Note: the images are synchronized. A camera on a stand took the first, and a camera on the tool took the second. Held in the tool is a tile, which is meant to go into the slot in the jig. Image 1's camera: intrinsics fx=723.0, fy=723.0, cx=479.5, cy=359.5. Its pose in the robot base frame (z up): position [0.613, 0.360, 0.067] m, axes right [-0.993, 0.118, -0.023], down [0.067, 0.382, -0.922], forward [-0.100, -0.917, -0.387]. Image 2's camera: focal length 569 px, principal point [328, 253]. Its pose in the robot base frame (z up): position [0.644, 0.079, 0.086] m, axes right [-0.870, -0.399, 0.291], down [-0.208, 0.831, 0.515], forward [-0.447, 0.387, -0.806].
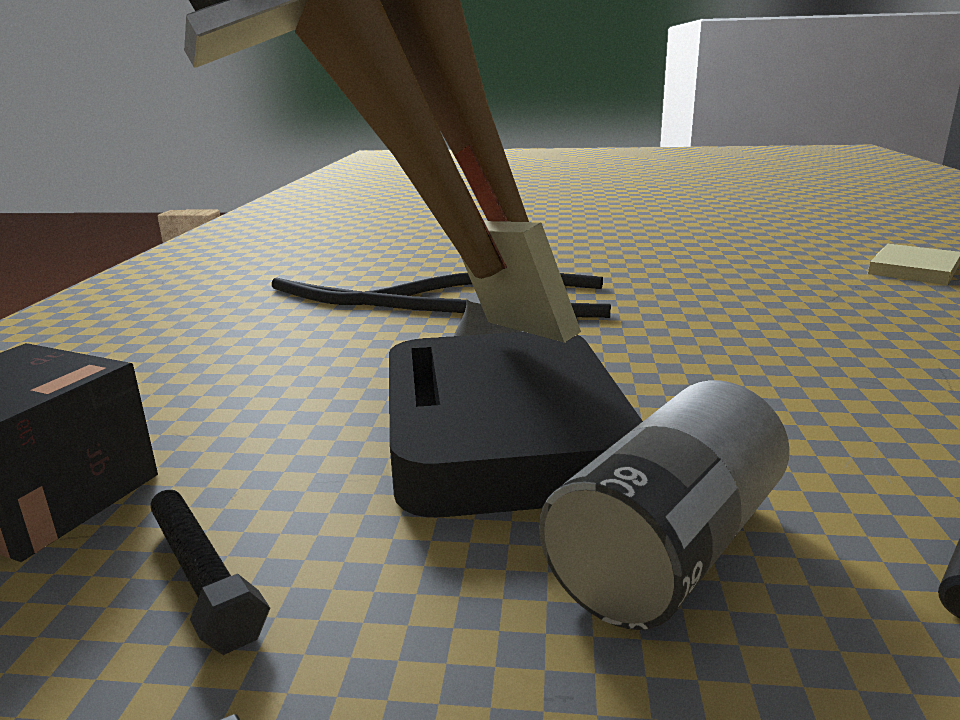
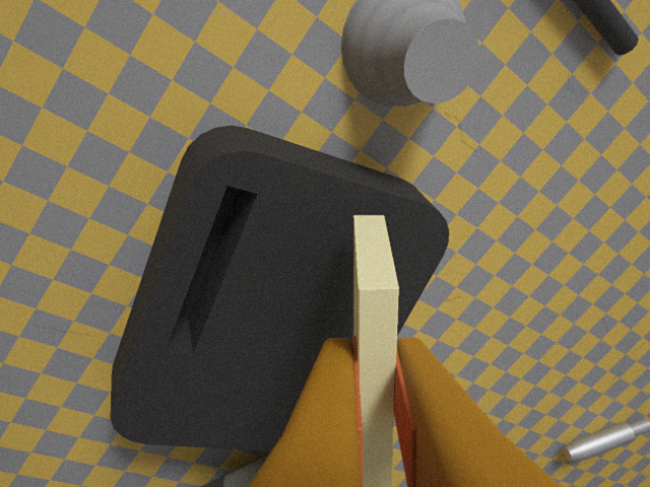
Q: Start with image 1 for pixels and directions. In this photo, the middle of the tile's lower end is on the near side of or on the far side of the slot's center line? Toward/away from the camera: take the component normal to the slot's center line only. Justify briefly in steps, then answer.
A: Image 1: leading end at [531, 327], slot at [424, 374]
Image 2: leading end at [367, 305], slot at [208, 276]
Let g be the gap along the axis, d the offset away from image 1's camera, and s the offset to the right in image 1
s ≈ 35.2 mm
In image 1 it looks 13.4 mm out along the axis: 0.92 g + 0.4 d - 0.03 s = 13.4
In image 2 it looks 15.1 mm out along the axis: 0.56 g - 0.68 d + 0.47 s = 15.1
Solving: g = 10.9 mm, d = 11.1 mm
So: far side
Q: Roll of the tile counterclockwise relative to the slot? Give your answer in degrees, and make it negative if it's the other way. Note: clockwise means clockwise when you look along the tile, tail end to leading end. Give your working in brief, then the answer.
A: Across its leading end, its midline runs from [523, 332] to [539, 322]
Matched to the slot, that would run from [521, 331] to [540, 323]
So it's rolled about 24° counterclockwise
So: 24
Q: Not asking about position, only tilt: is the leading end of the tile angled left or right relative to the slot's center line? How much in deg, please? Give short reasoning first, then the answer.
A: Leading end at [531, 327]
30 mm back along its center line: [498, 244]
If it were straight, that would be at [531, 237]
The difference has a component of 32.9 px left
At about 3.18 px/mm, that's 32.9 / 3.18 = 10.3 mm
Its tail end leans asin(10.3 / 30) = 20° that way, so its leading end points right
So: 20° right
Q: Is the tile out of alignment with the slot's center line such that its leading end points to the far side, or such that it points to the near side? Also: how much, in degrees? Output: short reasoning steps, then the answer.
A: If it were straight, the tile would be seen about 70° from end-on
It's seen about 68° from end-on
Its tail end leans 70 - 68 = 2° to the near side, so its leading end points to the far side
So: 2° to the far side
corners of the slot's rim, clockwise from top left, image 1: [411, 348], [431, 346], [440, 405], [416, 406]
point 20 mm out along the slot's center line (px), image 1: [421, 315]
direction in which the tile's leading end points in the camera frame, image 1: [0.37, 0.85, 0.38]
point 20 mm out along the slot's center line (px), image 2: [220, 329]
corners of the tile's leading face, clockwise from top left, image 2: [354, 215], [383, 215], [380, 384], [354, 384]
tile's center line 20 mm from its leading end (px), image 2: [372, 351]
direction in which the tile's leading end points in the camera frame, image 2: [0.02, -0.40, 0.92]
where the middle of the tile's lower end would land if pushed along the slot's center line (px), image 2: [353, 280]
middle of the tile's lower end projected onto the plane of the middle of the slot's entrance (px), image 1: [531, 357]
